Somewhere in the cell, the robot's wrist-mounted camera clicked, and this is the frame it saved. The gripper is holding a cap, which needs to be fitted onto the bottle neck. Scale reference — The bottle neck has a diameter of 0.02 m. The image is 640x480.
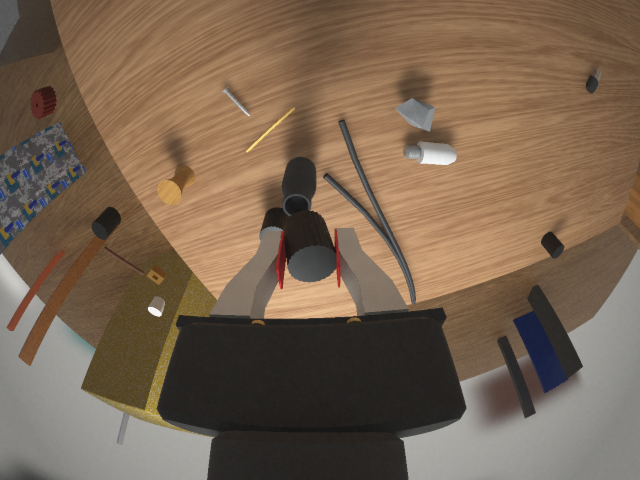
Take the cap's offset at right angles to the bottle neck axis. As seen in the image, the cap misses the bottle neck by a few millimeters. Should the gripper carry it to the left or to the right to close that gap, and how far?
To the left, 6.2 mm
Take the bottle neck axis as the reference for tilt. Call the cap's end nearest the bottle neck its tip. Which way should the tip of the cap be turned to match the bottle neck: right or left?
Right
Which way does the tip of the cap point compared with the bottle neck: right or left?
Left
